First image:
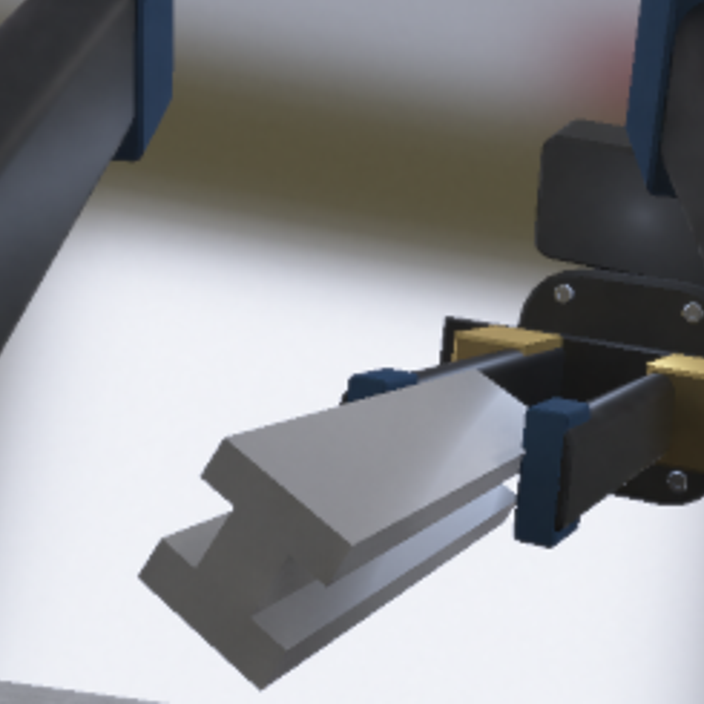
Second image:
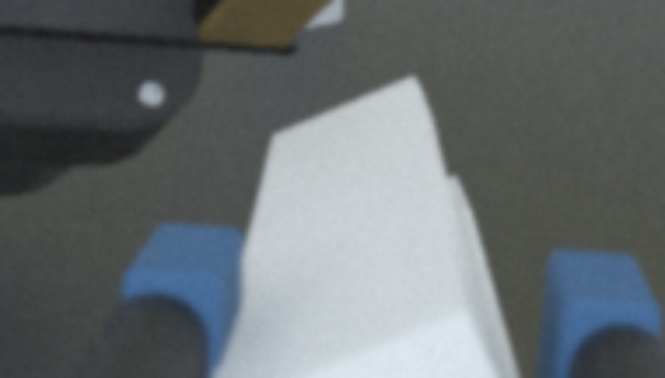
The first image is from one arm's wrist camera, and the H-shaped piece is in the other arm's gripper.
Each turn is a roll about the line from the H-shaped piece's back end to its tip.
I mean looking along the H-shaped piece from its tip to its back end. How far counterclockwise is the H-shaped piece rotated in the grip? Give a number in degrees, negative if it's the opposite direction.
-26
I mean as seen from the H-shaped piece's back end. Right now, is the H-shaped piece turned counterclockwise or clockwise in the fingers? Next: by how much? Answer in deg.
26 degrees counterclockwise
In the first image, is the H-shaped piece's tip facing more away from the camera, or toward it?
toward
